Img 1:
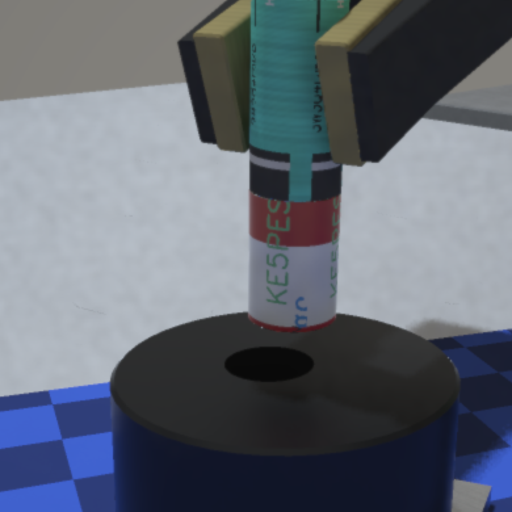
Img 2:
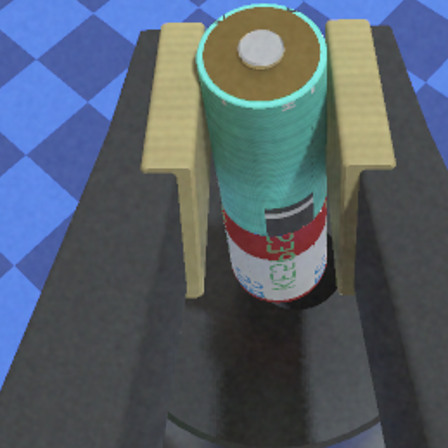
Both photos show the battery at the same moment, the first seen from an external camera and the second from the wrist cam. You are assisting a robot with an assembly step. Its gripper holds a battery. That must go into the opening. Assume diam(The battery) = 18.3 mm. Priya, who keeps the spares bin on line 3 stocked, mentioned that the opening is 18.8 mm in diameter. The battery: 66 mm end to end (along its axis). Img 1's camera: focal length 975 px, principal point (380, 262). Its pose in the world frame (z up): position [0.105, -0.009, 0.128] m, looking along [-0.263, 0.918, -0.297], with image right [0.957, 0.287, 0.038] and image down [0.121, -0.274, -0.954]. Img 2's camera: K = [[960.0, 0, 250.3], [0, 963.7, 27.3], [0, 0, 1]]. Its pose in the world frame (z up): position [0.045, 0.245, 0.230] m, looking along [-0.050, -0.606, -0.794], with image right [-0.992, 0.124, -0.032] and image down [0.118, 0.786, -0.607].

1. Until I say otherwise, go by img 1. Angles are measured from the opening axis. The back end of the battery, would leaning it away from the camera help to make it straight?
Yes
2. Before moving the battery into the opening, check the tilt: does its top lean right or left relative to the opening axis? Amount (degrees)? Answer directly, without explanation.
Right, 1°
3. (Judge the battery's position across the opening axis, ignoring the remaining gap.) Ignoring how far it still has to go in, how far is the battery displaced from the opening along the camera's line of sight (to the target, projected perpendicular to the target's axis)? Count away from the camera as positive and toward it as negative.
+0.9 mm
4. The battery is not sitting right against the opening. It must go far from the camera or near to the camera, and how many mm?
Near to the camera, by 0.9 mm.
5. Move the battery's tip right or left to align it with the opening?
Left
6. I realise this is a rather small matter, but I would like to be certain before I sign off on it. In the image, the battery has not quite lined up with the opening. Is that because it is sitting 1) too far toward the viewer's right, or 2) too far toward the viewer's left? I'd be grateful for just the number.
1
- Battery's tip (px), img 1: (292, 316)
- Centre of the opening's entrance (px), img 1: (269, 363)
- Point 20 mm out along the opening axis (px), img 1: (269, 272)
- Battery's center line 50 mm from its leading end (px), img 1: (298, 74)
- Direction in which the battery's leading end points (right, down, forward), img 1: [-0.05, 0.94, 0.33]
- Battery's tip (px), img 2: (278, 257)
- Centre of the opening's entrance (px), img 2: (296, 264)
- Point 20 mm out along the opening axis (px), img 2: (297, 220)
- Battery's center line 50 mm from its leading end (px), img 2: (266, 112)
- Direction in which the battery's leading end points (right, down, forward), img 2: [0.06, 0.63, 0.78]
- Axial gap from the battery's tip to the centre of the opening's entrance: 10.2 mm
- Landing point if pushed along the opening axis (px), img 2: (279, 279)
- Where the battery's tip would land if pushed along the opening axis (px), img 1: (291, 361)
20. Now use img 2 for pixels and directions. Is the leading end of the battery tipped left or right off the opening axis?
Right
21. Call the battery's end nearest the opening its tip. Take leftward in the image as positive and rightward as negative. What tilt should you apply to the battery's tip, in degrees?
2°
